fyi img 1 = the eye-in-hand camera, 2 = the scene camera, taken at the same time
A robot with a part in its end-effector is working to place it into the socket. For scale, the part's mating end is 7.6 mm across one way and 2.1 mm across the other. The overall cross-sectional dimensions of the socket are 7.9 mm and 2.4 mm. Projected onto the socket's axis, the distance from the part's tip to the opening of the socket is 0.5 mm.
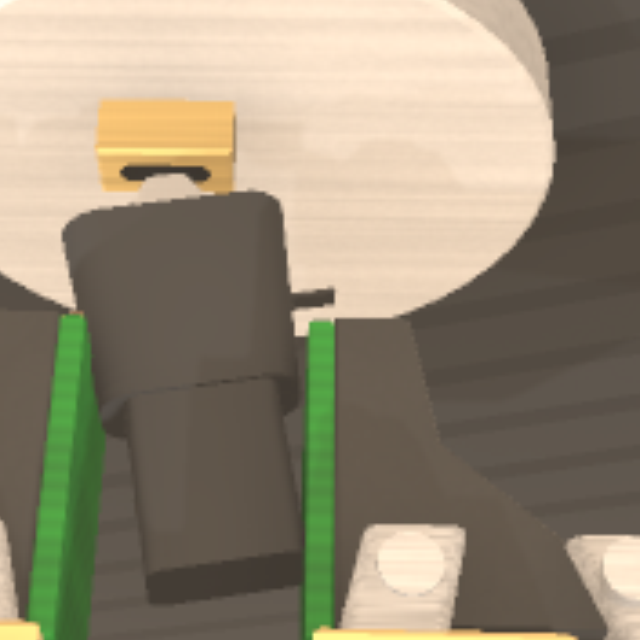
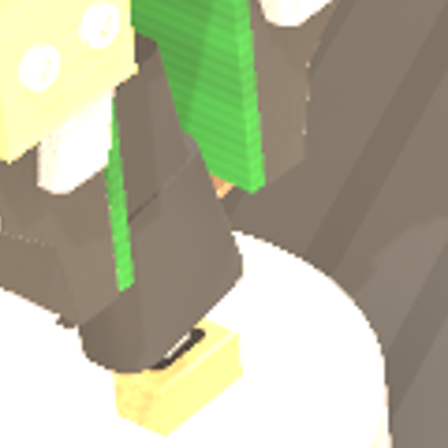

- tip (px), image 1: [165, 178]
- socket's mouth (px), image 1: [165, 173]
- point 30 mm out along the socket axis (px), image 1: [142, 487]
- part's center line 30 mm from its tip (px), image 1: [213, 488]
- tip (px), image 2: [174, 345]
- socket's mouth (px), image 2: [175, 349]
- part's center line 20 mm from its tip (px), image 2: [133, 202]
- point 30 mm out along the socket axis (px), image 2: [149, 99]
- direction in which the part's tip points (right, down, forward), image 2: [0.11, 0.68, 0.73]
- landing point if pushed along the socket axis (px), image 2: [175, 349]
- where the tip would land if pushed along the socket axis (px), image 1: [165, 174]

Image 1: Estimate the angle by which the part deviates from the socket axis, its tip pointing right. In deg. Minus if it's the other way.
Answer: -10

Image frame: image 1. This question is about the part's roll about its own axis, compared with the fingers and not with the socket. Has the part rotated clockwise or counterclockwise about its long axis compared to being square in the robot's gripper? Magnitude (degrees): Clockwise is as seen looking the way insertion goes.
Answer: 0°

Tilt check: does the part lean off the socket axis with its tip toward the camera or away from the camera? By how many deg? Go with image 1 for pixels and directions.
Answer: away, 1°

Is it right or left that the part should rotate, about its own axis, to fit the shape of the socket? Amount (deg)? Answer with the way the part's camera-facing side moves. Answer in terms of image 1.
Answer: left, 1°
